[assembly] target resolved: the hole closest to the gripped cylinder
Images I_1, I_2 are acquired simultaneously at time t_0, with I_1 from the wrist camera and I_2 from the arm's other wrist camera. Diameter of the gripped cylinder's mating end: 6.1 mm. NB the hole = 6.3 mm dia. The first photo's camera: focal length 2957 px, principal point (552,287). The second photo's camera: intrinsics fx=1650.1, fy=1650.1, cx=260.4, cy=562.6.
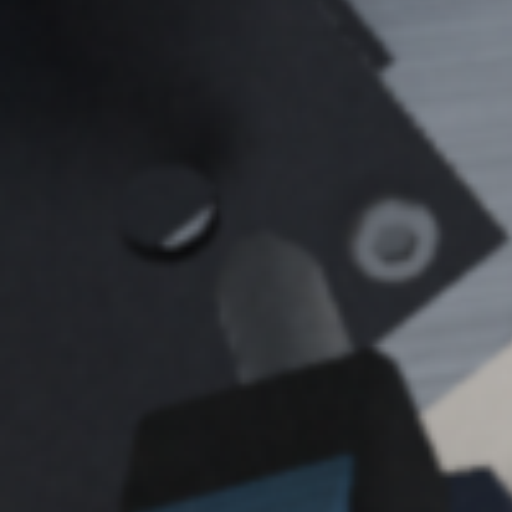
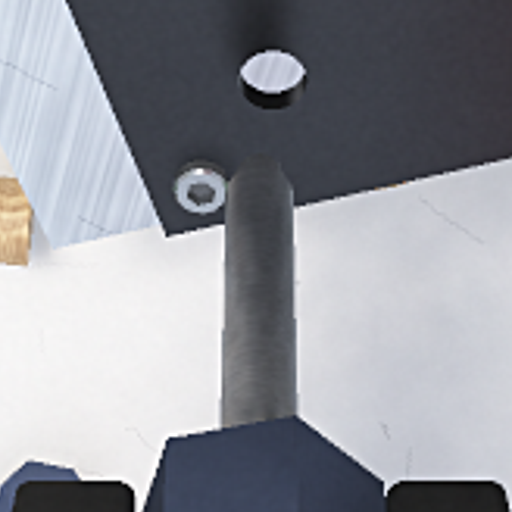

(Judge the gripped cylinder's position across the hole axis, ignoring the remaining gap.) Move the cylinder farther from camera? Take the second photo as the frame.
No

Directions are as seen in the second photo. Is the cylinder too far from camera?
Yes

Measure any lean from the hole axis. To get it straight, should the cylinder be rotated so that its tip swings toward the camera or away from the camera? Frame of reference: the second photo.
Toward the camera

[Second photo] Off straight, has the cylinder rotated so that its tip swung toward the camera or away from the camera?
Away from the camera
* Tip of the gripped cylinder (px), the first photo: (259,263)
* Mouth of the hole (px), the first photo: (168,215)
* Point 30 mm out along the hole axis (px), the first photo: (258,443)
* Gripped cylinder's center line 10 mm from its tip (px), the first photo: (287,339)
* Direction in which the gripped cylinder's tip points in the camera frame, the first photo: [-0.24, -0.42, 0.88]
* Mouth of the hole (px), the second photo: (272,81)
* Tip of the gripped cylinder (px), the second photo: (259,171)
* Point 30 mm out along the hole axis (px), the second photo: (274,300)
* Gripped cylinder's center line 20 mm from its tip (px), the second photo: (259,315)
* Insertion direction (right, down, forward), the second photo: [0.00, -0.78, 0.63]
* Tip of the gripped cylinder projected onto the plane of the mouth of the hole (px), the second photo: (259,115)
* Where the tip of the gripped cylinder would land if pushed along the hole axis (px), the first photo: (234,207)
